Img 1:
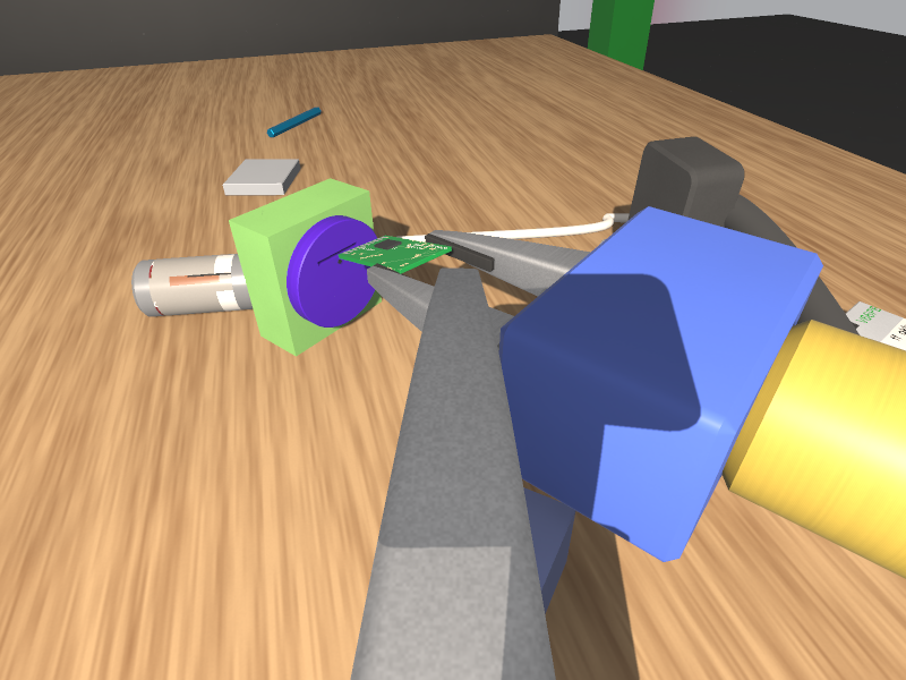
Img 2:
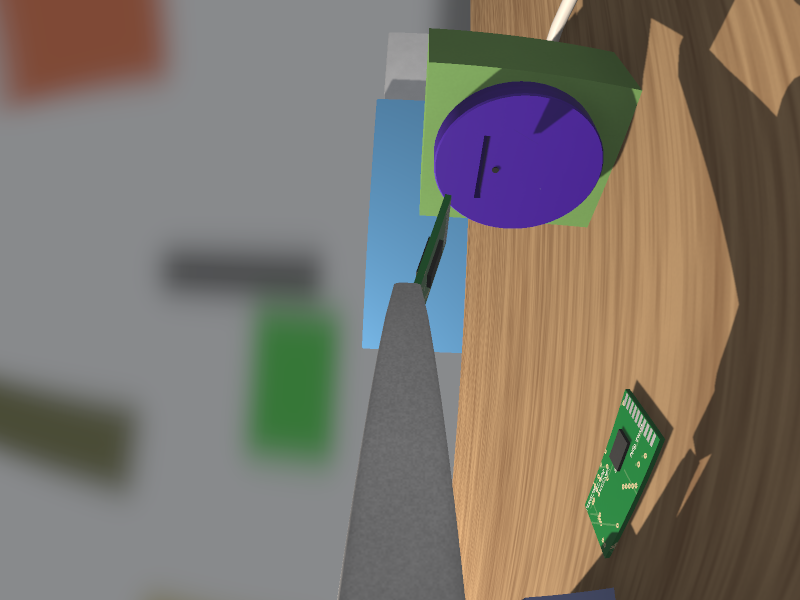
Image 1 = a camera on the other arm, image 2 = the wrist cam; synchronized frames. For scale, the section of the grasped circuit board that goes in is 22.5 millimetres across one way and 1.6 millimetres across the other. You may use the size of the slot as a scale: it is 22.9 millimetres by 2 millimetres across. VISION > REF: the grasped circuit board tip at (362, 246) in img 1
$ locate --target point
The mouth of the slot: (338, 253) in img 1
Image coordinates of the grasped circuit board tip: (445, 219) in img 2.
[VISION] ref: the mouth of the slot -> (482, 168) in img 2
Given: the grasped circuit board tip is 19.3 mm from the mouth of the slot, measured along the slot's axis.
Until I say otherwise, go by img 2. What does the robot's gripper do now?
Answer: Swing the grasped circuit board's tail end 17 degrees right and 10 degrees toward the camera, pivoting on its tip. Shift the grasped circuit board 10.9 mm right and 0.8 mm toward the camera. Then slide it straight in.
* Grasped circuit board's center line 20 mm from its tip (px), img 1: (388, 252)
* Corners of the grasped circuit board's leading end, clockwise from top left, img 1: (337, 254), (385, 235), (386, 238), (339, 258)
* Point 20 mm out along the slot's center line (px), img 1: (371, 267)
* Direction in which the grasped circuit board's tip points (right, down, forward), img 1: [-0.61, -0.23, 0.76]
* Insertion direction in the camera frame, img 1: [-0.79, -0.36, 0.50]
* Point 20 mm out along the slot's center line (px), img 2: (488, 217)
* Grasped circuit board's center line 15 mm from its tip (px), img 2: (429, 269)
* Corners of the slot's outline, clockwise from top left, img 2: (484, 135), (491, 136), (480, 198), (473, 197)
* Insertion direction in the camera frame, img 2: [0.05, -0.81, 0.59]
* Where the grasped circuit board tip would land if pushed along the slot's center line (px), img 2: (444, 173)
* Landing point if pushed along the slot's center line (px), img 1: (329, 233)
